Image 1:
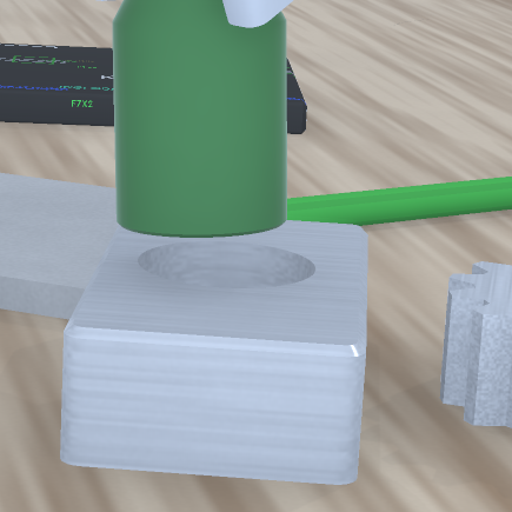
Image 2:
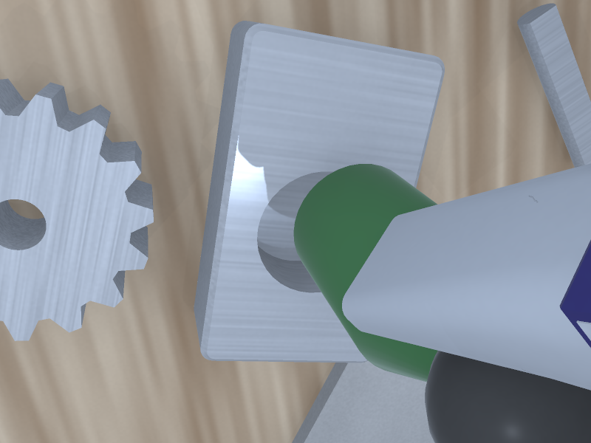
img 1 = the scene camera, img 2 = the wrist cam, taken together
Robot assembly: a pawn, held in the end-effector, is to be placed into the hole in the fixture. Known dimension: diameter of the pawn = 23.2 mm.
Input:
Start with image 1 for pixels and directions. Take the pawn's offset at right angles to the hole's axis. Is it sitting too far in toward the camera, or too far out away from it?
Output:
Too far in toward the camera

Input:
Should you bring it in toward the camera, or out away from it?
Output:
Out away from it

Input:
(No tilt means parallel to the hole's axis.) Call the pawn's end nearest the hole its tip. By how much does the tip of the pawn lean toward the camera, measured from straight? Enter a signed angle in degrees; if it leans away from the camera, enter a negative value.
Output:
3.4°

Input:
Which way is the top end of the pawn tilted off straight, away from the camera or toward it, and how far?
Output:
Away from the camera, 3.4 degrees

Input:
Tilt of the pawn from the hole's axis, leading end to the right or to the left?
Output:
right

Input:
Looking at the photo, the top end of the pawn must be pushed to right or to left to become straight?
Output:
right
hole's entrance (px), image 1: [226, 263]
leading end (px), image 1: [201, 222]
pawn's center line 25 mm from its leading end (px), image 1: [199, 37]
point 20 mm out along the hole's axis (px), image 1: [234, 121]
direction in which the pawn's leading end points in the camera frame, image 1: [0.01, 0.98, 0.21]
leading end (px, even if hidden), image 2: [354, 224]
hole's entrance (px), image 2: [321, 234]
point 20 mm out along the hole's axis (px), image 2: [356, 280]
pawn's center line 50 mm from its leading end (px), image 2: [538, 420]
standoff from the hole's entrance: 6.9 mm
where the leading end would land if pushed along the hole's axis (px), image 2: [342, 212]
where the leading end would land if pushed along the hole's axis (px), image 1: [199, 271]

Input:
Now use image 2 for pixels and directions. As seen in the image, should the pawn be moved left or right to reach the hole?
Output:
Left

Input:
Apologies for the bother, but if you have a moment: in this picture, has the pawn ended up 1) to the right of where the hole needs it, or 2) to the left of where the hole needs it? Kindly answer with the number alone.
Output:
1

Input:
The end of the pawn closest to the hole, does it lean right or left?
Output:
It leans left.

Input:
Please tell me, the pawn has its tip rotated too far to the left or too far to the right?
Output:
Too far to the left.
